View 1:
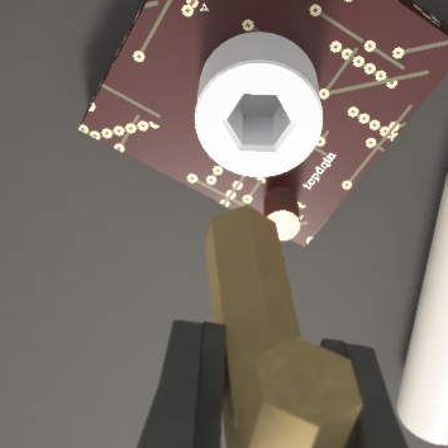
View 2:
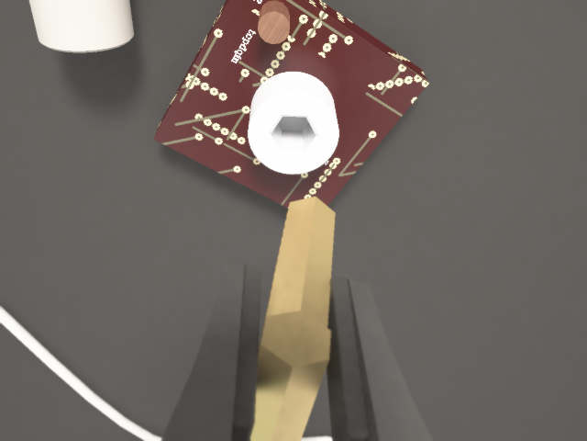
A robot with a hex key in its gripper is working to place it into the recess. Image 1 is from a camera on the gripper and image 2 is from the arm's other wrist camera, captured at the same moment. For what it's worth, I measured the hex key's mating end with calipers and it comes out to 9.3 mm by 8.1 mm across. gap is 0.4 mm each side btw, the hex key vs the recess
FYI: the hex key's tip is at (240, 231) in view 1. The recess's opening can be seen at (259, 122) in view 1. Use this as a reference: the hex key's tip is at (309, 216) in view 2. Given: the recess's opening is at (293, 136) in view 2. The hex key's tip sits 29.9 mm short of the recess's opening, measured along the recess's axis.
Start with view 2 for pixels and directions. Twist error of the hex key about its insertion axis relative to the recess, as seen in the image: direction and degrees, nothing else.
counterclockwise 21°
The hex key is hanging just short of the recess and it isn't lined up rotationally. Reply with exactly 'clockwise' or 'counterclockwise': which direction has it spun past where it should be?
counterclockwise
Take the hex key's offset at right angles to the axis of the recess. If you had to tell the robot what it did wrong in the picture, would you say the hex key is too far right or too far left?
I'd say it's too far right.
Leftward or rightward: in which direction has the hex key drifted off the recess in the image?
Rightward
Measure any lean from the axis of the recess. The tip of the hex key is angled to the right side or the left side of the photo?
It is angled to the right side.
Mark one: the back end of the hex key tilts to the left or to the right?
left
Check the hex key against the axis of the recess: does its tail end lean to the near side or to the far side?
Near side
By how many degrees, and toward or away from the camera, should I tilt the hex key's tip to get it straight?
5 degrees, toward the camera.
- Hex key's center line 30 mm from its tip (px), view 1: (272, 430)
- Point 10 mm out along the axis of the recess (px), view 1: (259, 153)
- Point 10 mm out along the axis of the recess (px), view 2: (294, 159)
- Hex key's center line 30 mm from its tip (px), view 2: (292, 340)
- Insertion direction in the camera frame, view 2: [-0.01, -0.60, 0.80]
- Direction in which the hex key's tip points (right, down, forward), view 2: [0.10, -0.54, 0.84]
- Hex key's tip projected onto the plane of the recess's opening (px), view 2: (304, 135)
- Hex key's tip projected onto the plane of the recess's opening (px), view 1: (243, 123)
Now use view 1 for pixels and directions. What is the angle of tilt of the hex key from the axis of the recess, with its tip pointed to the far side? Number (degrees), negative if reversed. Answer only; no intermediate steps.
-4
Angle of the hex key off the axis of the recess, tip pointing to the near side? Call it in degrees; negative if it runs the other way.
4
